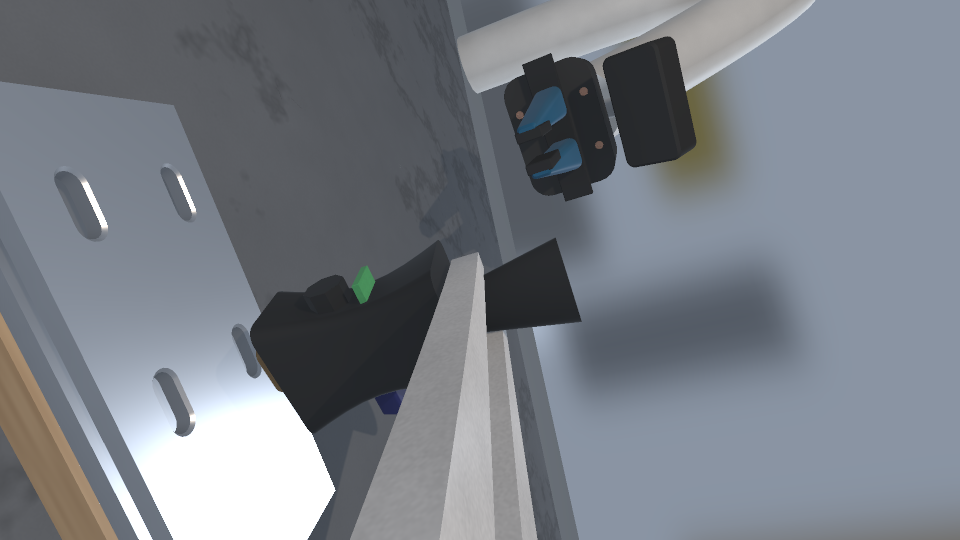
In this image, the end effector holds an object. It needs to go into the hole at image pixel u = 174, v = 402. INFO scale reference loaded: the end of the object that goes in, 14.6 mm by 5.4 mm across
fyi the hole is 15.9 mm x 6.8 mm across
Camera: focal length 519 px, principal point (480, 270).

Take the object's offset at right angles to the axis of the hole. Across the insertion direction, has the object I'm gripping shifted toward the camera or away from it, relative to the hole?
It has shifted away from the camera.
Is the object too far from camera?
Yes
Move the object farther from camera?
No
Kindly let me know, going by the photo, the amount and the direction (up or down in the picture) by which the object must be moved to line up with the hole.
Down, 1.3 mm
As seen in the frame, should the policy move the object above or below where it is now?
Below
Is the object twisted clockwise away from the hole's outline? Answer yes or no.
No
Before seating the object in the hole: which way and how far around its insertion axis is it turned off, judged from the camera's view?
counterclockwise 14°
